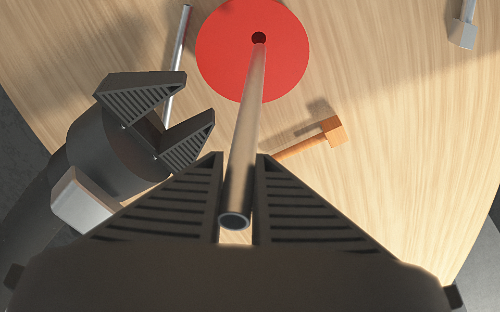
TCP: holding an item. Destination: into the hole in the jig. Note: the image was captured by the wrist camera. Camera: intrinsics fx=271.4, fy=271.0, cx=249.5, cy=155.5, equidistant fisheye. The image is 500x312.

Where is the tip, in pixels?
x=259, y=49

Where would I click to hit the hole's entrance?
x=258, y=38

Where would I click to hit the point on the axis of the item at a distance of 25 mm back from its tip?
x=257, y=63

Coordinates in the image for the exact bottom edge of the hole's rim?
x=258, y=45

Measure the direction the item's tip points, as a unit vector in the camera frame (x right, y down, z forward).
[0.08, -0.66, 0.75]

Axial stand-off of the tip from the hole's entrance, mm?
Can't tell exactly when looking along the axis: roughly 6 to 27 mm. A side view would settle it.

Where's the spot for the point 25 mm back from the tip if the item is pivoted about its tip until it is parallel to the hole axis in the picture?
x=260, y=61

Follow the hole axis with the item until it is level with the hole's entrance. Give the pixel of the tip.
x=258, y=41

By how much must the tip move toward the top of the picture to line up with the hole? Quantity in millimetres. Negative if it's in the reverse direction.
1.9

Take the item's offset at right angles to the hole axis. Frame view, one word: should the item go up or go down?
up

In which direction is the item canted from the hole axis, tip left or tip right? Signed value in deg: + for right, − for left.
4

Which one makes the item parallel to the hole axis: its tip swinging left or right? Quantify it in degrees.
4° left

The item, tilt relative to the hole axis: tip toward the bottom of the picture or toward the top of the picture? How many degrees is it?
3° up

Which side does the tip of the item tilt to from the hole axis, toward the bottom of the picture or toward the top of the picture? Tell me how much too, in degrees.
3° up

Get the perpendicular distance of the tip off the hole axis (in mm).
1.9
